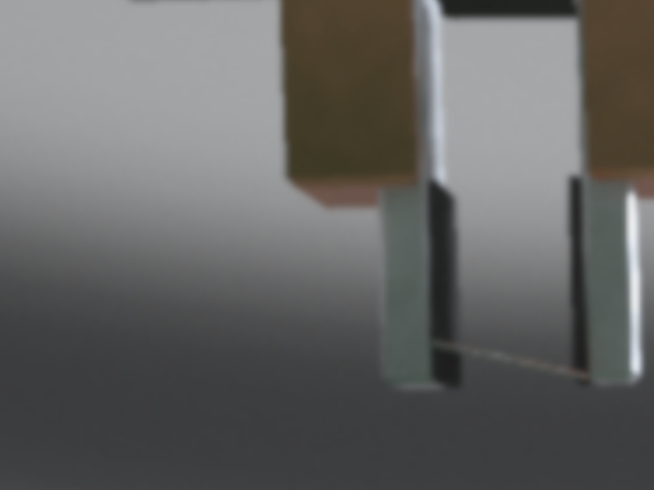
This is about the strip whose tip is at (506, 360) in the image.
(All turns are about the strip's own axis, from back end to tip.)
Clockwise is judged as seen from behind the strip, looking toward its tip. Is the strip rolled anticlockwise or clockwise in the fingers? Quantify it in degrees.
anticlockwise, 14°

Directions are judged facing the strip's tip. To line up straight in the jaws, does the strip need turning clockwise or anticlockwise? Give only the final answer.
anticlockwise

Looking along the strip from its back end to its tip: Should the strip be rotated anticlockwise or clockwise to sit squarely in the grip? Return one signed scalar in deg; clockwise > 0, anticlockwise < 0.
14

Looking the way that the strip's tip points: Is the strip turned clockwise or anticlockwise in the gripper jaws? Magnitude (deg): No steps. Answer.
anticlockwise, 14°
